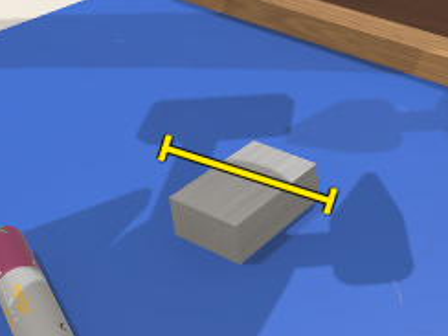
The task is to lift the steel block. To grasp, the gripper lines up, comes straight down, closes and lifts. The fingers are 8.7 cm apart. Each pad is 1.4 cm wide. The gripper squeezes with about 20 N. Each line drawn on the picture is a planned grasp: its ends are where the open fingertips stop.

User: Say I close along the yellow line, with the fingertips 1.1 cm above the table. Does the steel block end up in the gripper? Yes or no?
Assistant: Yes
